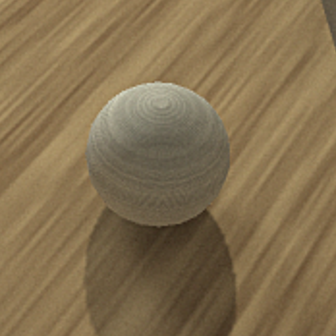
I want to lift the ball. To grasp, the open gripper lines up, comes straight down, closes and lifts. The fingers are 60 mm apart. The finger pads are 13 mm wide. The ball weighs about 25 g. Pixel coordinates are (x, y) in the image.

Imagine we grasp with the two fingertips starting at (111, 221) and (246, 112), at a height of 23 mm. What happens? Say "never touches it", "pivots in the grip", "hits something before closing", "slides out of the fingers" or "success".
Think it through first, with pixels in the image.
Way in: clear.
The fingers overlap it by 20 mm from their tips.
Width at the pads: 42 mm
Once gripped, the pads press on it about 10° from head-on.
Weight: about 25 g
Center of mass: (157, 154), 8 mm horizontally from the middle of where it's gripped
The pads can hold that.
Answer: success
